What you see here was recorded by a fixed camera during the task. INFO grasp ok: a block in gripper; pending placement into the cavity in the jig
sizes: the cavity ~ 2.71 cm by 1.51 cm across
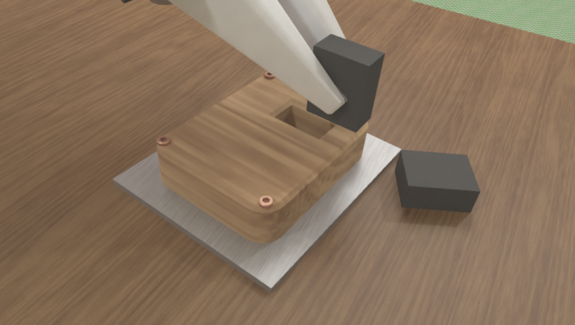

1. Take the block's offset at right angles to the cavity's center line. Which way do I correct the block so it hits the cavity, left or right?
left

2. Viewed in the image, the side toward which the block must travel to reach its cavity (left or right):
Left

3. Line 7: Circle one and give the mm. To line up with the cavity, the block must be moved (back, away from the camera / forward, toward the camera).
Back, away from the camera, 9.5 mm

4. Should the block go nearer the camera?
No
